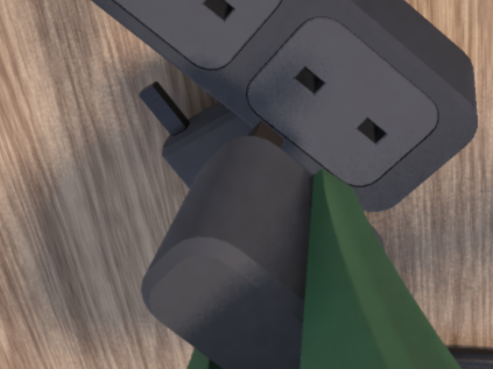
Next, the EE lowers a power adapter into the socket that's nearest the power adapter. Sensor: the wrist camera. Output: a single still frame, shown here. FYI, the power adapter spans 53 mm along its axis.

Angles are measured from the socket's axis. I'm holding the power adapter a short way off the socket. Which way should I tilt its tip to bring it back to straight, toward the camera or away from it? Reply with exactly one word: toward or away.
toward

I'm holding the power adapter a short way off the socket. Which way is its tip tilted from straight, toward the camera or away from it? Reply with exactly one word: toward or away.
away

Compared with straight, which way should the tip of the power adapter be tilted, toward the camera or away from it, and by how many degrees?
Toward the camera, 1.9°

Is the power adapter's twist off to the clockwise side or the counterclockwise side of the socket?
clockwise

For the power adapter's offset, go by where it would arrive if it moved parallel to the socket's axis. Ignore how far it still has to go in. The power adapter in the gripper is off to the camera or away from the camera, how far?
To the camera, 5.3 mm.

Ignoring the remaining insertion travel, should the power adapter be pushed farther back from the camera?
Yes.

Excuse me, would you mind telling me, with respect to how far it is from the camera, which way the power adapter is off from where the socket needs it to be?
Too near the camera

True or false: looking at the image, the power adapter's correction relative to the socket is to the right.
True

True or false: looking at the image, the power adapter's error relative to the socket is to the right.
False

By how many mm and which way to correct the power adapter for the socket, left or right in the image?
4.2 mm right
